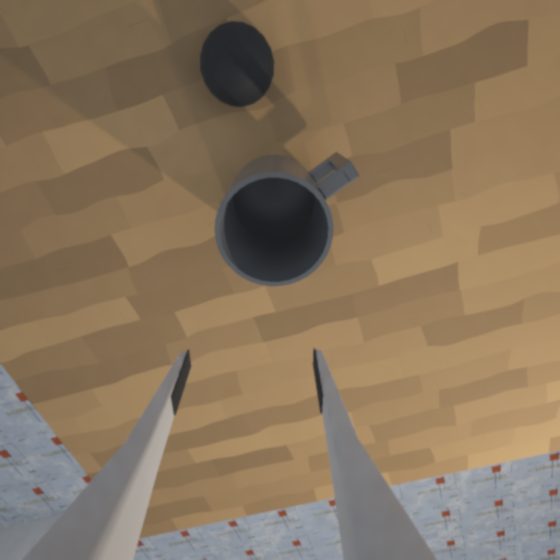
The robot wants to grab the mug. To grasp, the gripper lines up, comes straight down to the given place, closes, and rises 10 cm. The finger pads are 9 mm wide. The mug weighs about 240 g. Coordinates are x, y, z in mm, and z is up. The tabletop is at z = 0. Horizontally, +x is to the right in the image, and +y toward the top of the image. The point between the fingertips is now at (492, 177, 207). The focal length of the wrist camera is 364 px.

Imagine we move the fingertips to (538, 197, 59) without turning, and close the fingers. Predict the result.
It's held firmly, and lifts cleanly.
